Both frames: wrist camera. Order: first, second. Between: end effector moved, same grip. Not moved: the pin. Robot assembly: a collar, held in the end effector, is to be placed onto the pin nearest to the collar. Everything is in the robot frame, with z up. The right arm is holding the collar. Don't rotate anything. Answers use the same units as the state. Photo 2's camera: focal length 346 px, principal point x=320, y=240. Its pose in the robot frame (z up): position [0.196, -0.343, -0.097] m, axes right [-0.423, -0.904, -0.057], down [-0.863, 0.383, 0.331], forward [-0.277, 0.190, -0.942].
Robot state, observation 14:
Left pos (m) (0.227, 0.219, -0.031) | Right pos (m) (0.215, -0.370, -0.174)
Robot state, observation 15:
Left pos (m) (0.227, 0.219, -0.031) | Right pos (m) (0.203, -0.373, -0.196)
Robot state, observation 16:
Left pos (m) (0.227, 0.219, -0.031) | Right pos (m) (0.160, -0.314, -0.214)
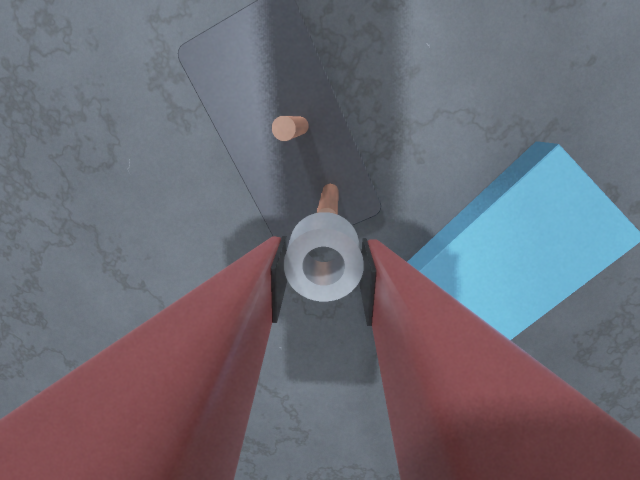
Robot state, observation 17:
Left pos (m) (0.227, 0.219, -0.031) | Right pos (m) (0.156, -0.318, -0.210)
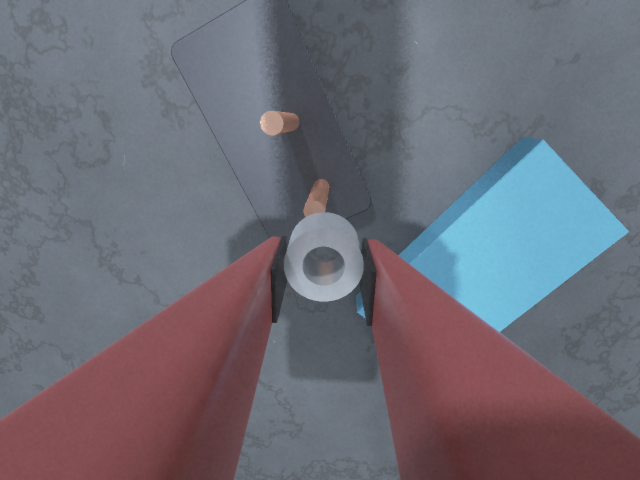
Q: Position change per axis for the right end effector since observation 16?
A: (-0.004, -0.004, 0.004)
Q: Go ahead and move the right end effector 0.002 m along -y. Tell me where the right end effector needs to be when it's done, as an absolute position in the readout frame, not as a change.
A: (0.156, -0.320, -0.210)
